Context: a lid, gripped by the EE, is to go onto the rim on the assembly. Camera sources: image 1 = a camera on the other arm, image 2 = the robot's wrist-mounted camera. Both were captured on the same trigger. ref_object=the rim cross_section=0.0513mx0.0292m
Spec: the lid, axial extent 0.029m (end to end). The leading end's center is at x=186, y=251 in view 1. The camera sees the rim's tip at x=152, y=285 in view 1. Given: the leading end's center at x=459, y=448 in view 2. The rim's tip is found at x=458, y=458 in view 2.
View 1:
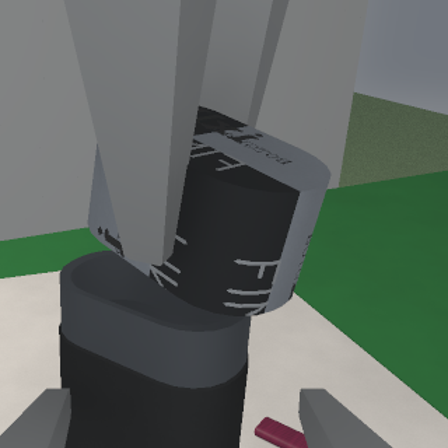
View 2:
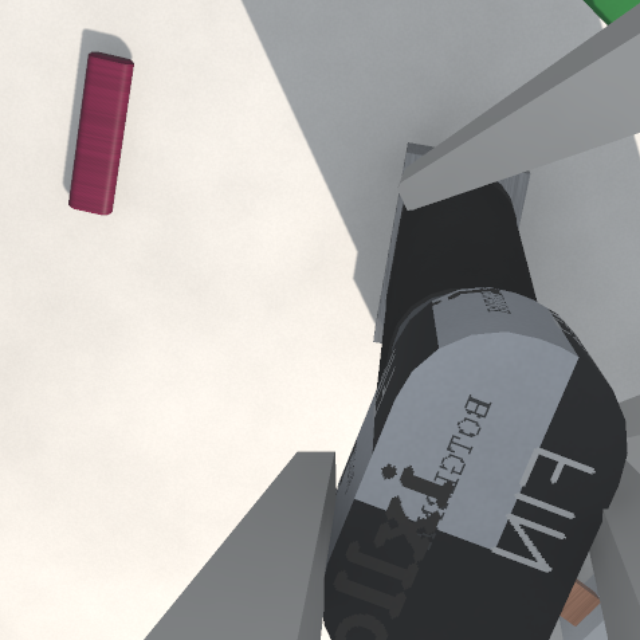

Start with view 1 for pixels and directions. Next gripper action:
Swing the lid's tail end 7.3° left and 5.2° away from the camera, pivoting on its leading end. Turn it 11.9° counterclockwise, as seen from its tail end. Shift the lid 8 mm left and 3 mm away from the camera. Then push it straight on.
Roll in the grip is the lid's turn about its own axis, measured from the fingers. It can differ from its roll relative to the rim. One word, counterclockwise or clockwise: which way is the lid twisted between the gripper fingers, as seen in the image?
clockwise
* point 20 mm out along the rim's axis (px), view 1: x=155, y=211
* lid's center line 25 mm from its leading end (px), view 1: x=207, y=153
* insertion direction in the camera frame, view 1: [-0.03, 0.91, 0.41]
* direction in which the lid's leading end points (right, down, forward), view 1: [-0.16, 0.86, 0.49]
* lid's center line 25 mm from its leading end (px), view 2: x=470, y=513
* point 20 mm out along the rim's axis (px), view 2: x=462, y=522
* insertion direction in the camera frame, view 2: [0.02, -0.30, 0.95]
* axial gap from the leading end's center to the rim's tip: 11 mm
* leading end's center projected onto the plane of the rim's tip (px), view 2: x=458, y=415
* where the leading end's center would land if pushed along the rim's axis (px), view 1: x=184, y=293
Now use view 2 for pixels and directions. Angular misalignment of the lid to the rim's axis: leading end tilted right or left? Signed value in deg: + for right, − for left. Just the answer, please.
-2.5
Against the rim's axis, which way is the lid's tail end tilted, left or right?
right
